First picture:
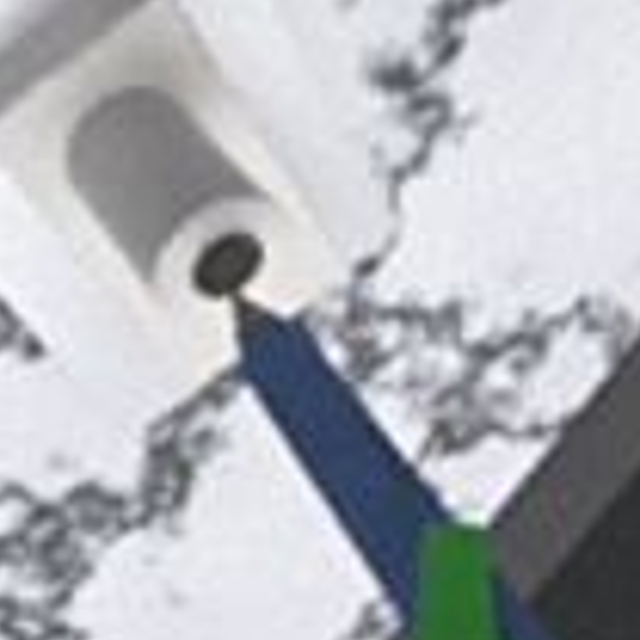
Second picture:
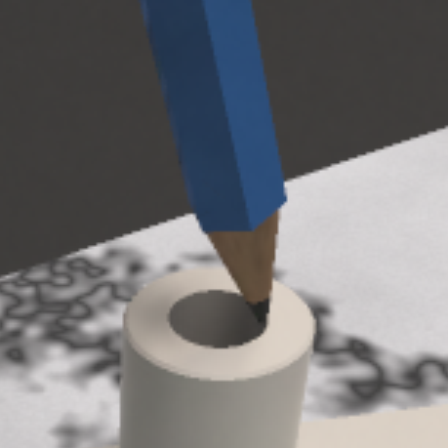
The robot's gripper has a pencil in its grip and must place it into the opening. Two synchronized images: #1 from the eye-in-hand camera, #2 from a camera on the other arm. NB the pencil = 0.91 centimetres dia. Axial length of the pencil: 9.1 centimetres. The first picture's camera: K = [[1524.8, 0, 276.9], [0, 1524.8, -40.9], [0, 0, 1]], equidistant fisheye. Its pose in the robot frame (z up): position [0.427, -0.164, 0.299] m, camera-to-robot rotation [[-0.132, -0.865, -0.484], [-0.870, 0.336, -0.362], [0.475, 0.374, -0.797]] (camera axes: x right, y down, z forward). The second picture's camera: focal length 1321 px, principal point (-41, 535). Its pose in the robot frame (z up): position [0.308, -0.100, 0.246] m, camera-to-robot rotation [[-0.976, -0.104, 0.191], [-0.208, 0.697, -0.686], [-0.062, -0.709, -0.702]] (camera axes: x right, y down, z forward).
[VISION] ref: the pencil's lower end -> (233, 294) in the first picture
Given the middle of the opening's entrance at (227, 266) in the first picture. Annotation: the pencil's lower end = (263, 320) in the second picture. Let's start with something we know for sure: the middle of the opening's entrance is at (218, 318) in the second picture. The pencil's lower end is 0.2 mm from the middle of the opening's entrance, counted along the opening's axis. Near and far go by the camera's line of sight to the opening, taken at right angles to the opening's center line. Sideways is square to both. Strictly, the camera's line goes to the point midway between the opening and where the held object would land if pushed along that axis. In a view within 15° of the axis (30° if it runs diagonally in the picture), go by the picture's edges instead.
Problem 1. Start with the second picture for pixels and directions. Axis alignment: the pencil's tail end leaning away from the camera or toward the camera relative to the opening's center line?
Toward
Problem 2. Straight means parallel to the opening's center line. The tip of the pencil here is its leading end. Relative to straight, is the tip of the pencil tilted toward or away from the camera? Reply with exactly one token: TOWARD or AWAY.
AWAY
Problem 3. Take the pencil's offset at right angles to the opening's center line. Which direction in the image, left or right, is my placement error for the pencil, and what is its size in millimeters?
Right, 4.4 mm
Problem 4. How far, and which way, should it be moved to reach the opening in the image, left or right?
4.4 mm left
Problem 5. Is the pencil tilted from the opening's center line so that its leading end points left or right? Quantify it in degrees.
Right, 14 degrees
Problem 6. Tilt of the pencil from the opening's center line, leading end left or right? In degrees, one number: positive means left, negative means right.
-14
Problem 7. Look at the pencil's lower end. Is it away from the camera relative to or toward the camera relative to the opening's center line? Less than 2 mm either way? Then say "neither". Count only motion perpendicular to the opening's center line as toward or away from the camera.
neither
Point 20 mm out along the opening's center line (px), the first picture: (310, 361)
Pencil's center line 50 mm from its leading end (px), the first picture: (383, 506)
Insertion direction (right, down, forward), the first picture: [-0.48, -0.37, 0.80]
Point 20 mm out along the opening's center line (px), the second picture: (234, 134)
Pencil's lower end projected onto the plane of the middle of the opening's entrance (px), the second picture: (263, 322)
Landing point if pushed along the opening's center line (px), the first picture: (232, 293)
